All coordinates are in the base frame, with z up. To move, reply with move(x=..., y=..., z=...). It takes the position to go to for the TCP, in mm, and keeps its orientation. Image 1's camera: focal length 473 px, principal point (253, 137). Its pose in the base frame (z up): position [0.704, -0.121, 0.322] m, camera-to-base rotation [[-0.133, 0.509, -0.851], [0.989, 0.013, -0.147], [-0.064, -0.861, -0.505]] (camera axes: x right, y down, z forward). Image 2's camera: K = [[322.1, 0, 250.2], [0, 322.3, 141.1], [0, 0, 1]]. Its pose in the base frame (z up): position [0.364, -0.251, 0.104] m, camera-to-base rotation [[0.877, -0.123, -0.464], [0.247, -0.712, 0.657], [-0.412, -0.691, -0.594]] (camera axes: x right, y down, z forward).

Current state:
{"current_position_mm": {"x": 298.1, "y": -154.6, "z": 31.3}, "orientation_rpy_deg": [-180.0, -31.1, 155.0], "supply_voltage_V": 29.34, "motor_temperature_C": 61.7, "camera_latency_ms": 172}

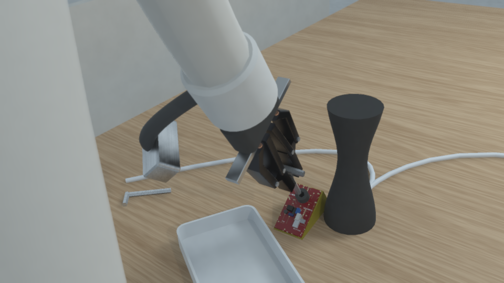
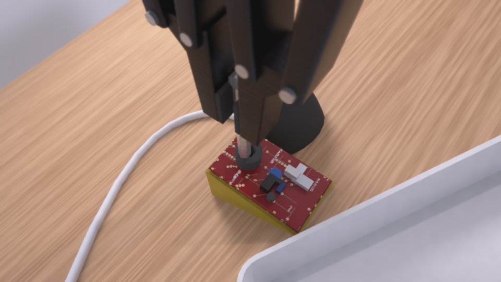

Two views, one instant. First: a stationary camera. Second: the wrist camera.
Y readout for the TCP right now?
-154.6
